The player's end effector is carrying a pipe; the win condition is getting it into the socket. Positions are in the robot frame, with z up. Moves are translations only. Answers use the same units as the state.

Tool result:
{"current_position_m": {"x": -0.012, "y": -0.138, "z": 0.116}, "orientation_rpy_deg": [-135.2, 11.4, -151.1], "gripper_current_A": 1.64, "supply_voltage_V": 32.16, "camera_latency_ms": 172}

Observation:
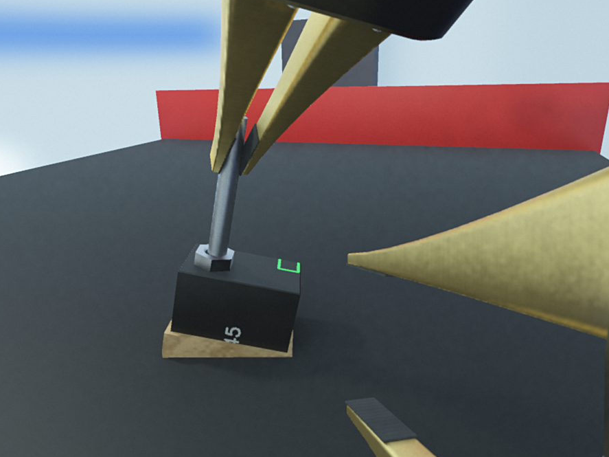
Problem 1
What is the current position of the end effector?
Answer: {"x": -0.012, "y": -0.138, "z": 0.116}
